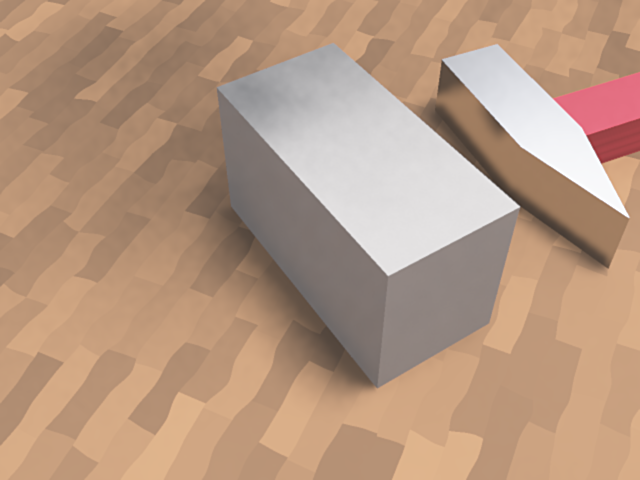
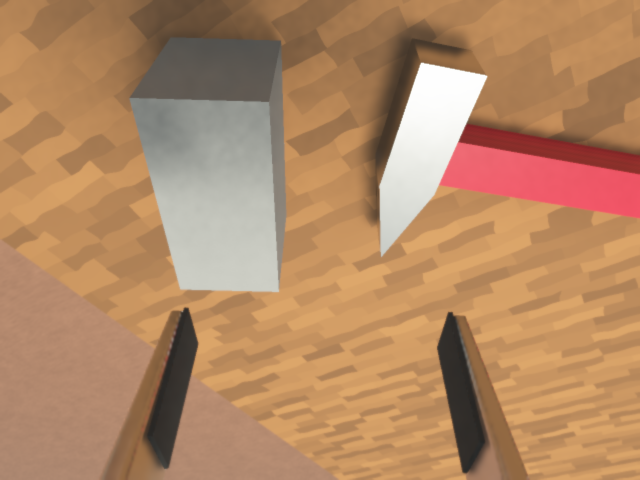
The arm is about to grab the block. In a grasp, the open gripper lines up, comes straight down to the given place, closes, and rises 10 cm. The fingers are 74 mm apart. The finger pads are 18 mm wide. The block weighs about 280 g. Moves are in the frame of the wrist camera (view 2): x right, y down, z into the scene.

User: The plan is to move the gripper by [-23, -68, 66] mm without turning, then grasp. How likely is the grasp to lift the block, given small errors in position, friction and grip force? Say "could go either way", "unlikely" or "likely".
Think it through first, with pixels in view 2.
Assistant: Open fingertips: [181, 143] and [349, 146]
Their height above the table: 37 mm
Way in: a finger hits the block at [160, 155].
Answer: unlikely

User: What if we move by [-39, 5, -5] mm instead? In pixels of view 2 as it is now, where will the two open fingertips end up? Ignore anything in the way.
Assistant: [53, 345] and [310, 349]

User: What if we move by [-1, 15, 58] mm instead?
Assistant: [229, 336] and [404, 339]

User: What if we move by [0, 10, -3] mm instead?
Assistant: [191, 360] and [444, 364]

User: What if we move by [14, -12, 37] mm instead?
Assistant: [256, 275] and [453, 278]
